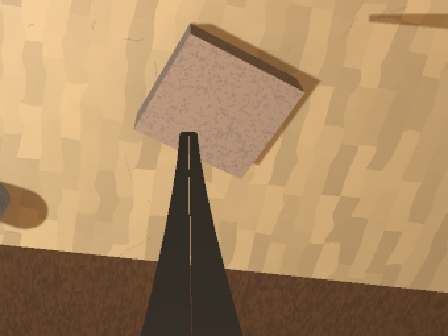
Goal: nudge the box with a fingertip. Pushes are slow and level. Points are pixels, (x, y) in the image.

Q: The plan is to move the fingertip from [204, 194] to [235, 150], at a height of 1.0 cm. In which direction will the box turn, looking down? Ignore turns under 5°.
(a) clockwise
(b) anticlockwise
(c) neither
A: b
